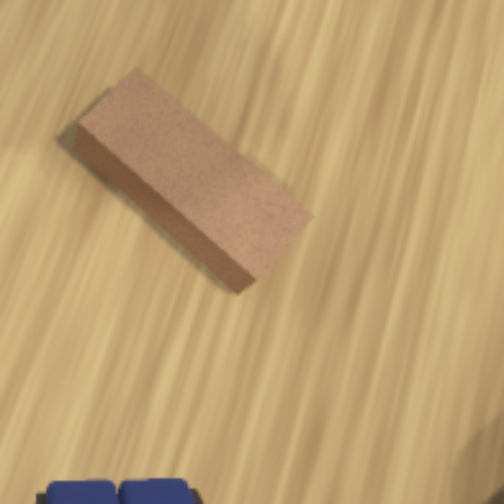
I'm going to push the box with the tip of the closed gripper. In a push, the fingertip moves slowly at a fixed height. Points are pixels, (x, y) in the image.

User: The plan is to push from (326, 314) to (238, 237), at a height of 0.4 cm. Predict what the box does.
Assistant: It slides along with almost no turn.
